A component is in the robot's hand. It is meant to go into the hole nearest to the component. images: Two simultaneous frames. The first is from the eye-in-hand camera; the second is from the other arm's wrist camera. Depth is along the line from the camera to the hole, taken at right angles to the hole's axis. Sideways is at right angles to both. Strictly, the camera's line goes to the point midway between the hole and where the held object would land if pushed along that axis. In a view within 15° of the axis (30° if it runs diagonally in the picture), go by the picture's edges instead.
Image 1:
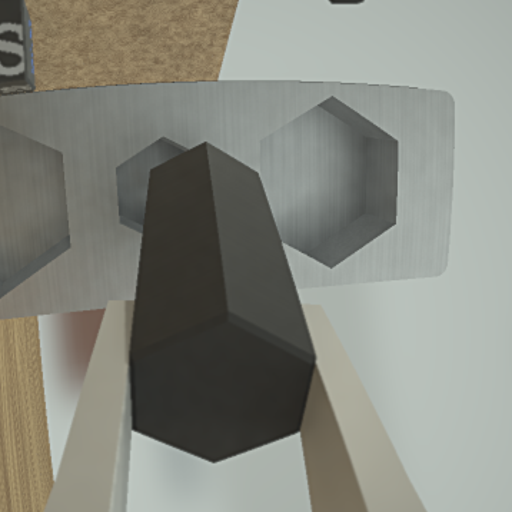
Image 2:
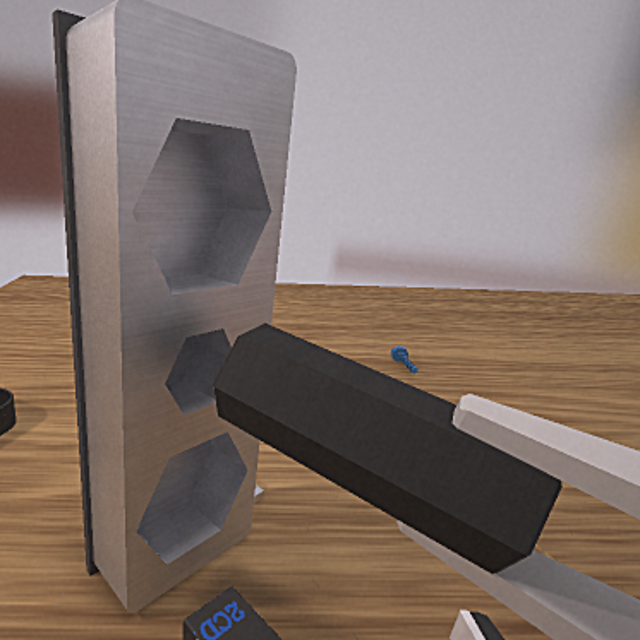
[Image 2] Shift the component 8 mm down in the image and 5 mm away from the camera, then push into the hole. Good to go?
Not yet. Swing the component's rear end 19° toward the camera, pivoting on its tip. Roll it 2° counterclockwise, as seen from its rear end. Then make that move, and slide it straight in.
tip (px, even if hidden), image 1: (203, 197)
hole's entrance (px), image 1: (166, 191)
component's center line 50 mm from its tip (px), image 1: (210, 273)
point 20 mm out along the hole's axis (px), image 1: (175, 198)
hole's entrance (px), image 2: (203, 371)
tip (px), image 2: (239, 368)
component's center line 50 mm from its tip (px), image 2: (363, 429)
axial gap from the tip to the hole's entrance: 21 mm
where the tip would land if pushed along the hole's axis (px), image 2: (204, 351)
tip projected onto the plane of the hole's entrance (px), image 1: (190, 190)
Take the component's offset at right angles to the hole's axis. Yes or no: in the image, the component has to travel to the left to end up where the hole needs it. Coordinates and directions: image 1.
Yes
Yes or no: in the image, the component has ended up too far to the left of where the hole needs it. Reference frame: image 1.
No
